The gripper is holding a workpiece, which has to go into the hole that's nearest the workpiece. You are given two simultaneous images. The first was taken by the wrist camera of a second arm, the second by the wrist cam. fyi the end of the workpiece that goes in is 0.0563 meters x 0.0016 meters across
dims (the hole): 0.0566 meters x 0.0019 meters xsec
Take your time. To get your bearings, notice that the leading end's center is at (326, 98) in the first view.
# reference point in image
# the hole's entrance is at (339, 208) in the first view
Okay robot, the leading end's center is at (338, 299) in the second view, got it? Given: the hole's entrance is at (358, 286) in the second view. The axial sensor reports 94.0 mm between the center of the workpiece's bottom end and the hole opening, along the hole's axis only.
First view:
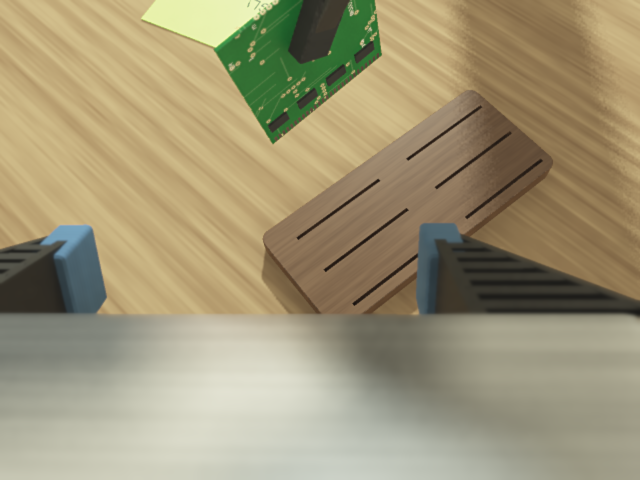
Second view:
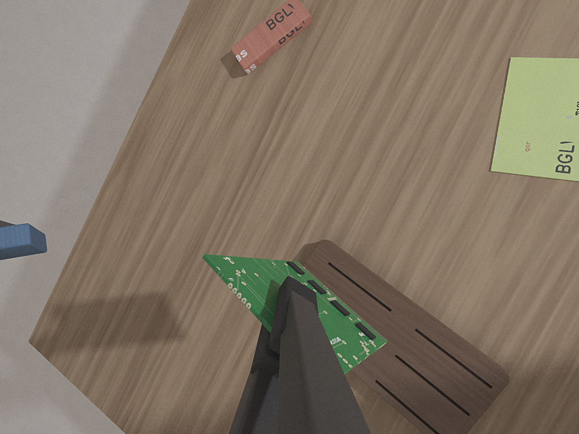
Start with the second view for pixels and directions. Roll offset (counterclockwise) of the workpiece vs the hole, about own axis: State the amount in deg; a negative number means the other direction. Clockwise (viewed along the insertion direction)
-0.4

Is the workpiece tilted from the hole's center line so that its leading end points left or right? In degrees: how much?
11.9 deg right

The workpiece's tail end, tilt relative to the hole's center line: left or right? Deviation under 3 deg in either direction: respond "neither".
left

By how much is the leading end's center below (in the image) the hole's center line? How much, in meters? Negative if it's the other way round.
-0.0025

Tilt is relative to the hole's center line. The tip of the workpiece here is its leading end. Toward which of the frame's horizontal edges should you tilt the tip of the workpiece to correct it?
Toward the top edge
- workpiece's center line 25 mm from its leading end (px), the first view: (315, 66)
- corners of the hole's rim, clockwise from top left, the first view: (296, 236), (377, 178), (379, 181), (299, 239)
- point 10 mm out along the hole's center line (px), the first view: (338, 199)
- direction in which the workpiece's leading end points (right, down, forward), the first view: [0.17, 0.24, 0.96]
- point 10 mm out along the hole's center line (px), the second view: (357, 287)
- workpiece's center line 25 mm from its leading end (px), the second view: (316, 302)
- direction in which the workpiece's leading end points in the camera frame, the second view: [0.49, 0.15, 0.86]
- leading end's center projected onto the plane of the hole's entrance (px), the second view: (358, 282)
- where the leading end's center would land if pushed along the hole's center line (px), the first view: (334, 208)

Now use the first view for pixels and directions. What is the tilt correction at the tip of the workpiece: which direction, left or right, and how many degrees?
Left, 6.9°

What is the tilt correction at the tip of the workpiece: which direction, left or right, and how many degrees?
Left, 6.9°
